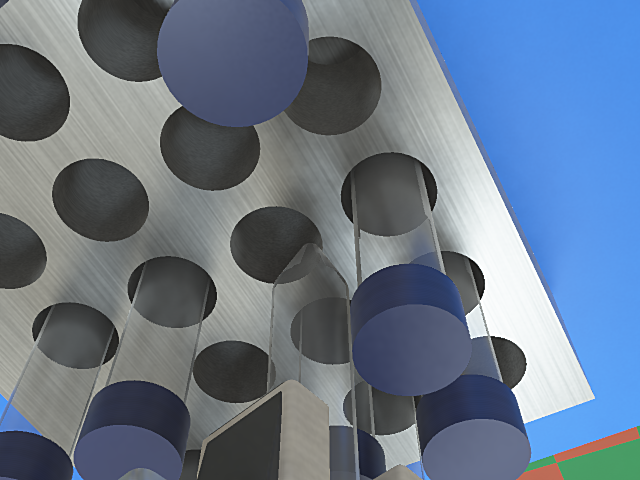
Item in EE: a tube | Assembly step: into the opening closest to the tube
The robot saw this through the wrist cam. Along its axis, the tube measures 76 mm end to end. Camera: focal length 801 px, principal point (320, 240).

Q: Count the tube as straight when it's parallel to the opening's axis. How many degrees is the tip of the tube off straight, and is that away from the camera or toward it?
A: 5°, toward the camera

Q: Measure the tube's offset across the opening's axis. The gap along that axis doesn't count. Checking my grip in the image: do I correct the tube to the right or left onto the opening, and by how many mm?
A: Left, 6 mm
